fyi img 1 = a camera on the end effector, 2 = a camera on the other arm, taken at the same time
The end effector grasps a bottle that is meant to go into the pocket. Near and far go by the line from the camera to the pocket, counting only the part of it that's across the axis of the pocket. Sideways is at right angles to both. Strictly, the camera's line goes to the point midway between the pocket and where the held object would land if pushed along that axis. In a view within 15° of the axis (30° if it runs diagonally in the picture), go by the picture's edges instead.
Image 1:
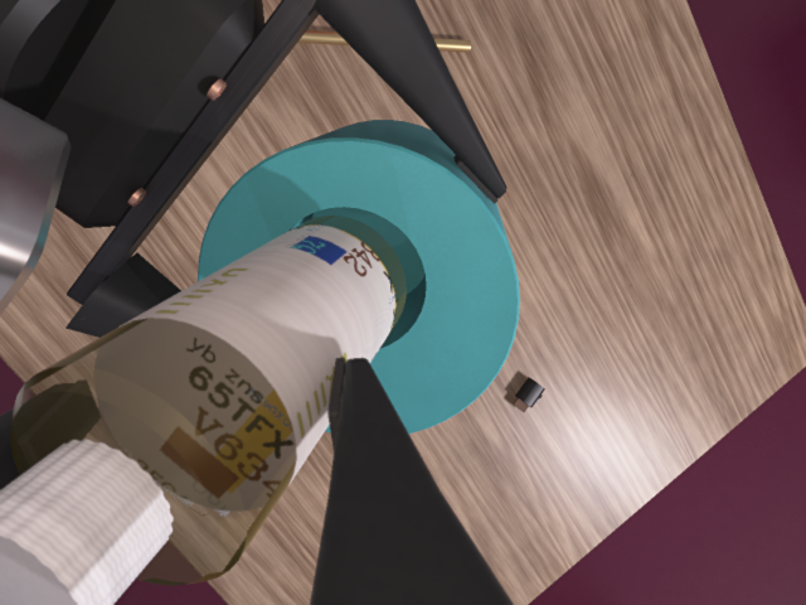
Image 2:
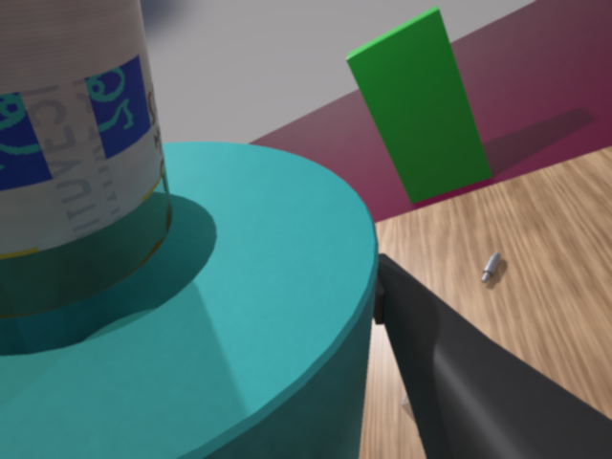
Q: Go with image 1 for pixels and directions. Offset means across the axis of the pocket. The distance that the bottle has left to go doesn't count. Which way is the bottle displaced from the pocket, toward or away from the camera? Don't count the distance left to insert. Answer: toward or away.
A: toward
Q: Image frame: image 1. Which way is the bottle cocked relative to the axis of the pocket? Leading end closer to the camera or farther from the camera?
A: Closer
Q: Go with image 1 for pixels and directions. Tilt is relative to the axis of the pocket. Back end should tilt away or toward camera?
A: toward
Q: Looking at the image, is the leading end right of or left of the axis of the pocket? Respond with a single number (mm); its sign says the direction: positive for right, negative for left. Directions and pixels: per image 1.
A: -2
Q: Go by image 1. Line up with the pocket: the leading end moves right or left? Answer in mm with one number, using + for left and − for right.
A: -2
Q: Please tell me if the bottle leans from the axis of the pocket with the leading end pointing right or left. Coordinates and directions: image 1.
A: Right
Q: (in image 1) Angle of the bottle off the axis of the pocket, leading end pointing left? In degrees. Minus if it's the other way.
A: -8
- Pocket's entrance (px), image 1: (348, 284)
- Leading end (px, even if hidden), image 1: (343, 279)
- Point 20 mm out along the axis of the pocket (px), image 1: (329, 318)
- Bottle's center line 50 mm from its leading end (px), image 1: (220, 395)
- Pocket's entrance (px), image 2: (88, 250)
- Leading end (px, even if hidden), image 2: (54, 233)
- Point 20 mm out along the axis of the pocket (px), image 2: (34, 125)
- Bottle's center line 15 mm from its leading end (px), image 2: (13, 139)
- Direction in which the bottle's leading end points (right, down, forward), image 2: [-0.10, 0.76, 0.64]
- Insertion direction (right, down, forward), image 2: [0.03, 0.83, 0.55]
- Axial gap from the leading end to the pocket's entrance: 5 mm
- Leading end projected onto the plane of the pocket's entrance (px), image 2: (67, 260)
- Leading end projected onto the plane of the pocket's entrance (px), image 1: (347, 272)
